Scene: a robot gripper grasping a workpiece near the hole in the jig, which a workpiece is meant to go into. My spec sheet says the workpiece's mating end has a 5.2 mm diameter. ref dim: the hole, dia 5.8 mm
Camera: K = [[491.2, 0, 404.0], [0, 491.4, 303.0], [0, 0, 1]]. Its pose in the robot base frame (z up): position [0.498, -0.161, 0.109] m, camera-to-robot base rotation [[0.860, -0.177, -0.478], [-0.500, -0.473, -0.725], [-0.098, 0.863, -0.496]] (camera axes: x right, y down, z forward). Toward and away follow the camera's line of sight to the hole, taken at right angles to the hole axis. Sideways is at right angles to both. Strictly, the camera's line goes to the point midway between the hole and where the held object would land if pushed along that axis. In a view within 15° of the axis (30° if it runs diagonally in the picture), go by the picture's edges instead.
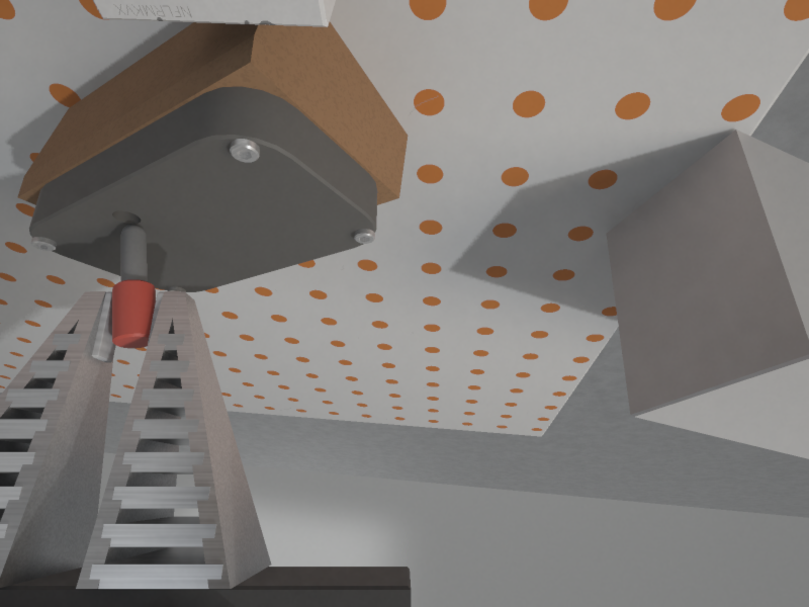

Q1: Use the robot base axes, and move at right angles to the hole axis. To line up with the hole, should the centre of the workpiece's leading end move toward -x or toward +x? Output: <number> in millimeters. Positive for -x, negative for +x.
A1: -2
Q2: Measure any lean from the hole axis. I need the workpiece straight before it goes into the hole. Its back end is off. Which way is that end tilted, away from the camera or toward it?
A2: Toward the camera.
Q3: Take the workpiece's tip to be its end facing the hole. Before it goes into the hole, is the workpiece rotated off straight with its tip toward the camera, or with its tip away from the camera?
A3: It's rotated with its tip away from the camera.
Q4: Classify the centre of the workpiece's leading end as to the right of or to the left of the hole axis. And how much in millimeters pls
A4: 2 mm right
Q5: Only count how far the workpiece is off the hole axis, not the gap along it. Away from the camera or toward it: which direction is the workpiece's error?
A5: Away from the camera.
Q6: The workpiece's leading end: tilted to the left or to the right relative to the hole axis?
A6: Left
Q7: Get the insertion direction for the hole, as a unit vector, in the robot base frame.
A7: [0.00, 0.19, -0.98]
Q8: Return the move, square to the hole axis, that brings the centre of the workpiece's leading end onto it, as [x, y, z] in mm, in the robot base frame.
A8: [2.0, 2.9, 0.6]
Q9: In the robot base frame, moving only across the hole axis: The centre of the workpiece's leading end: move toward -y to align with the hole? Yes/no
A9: No
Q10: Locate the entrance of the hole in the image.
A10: (126, 217)
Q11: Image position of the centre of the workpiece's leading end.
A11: (133, 226)
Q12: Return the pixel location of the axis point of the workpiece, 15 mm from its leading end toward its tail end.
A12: (134, 283)
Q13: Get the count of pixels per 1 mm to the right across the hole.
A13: 5.1
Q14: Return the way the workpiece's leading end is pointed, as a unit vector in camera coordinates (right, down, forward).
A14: [-0.20, -0.91, 0.35]
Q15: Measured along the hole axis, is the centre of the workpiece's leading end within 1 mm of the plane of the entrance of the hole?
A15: Yes
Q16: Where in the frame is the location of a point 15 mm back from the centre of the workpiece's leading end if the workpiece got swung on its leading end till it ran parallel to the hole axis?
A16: (120, 284)
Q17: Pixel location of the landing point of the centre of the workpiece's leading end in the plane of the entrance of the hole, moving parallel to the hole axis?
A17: (133, 225)
